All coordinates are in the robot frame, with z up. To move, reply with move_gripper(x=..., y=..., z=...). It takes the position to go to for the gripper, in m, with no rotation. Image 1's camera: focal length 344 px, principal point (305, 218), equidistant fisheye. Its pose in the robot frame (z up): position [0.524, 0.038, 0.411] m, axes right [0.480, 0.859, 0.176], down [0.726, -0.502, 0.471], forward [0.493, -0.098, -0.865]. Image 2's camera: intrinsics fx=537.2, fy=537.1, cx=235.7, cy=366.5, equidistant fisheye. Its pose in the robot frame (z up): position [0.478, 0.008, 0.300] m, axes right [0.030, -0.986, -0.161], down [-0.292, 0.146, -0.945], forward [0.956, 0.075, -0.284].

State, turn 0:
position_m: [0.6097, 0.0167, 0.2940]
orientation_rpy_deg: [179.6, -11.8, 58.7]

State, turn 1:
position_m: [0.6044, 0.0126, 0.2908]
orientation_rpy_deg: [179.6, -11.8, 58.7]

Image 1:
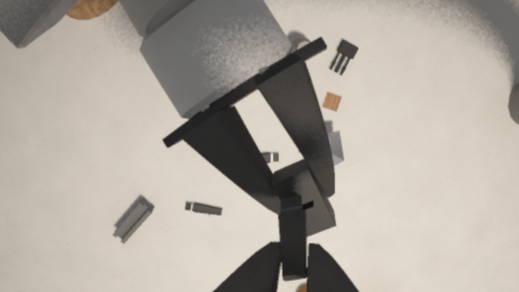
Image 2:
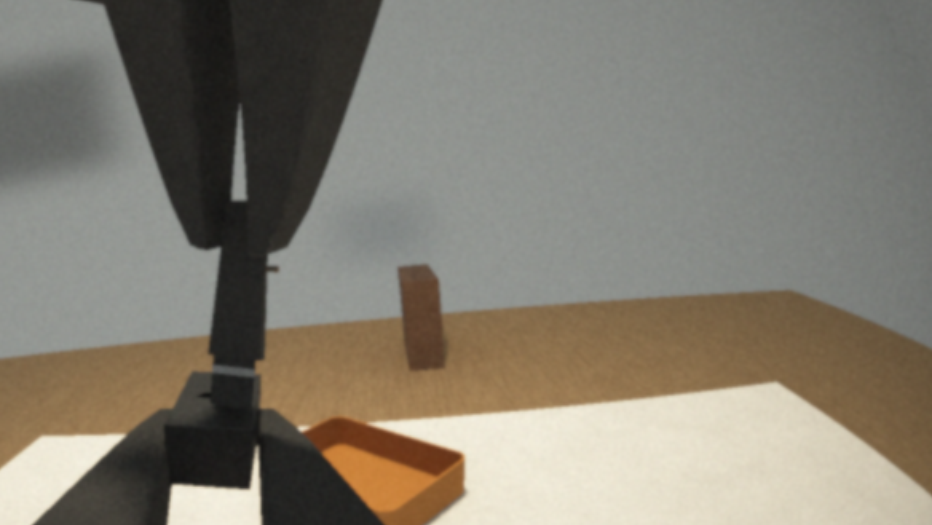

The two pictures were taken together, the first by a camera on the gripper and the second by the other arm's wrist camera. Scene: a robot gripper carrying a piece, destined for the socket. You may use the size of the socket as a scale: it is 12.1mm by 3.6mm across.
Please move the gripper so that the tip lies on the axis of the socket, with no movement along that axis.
move_gripper(x=0.6118, y=0.0160, z=0.2917)
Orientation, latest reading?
[179.6, -11.8, 58.7]
